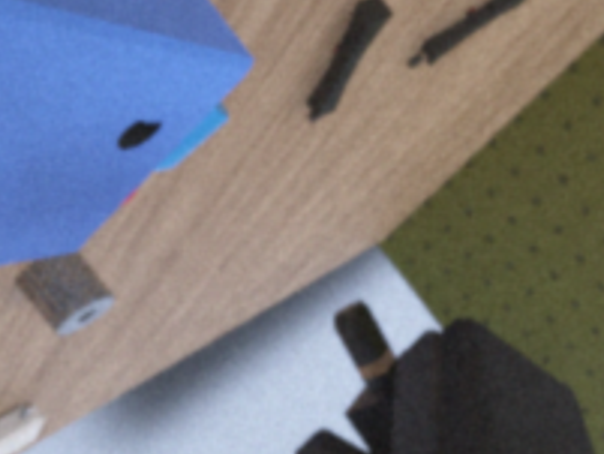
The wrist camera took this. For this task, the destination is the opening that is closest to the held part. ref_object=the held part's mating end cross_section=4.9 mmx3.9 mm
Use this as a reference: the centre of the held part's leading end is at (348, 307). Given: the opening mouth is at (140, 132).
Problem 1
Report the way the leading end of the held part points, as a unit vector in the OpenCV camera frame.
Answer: [-0.44, -0.87, -0.23]

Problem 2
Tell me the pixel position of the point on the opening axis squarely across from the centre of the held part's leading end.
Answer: (302, 340)

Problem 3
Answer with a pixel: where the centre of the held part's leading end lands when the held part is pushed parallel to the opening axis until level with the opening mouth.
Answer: (190, 103)

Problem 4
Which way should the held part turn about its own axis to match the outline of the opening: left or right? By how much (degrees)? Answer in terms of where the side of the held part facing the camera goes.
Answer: Can't tell exactly from this view: probably between 4 degrees left and 28 degrees right. I'd look again from closer, or from another side.

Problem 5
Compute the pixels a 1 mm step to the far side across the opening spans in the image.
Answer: 4.1

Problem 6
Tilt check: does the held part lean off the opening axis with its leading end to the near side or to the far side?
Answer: near side

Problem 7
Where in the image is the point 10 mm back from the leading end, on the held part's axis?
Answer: (389, 384)
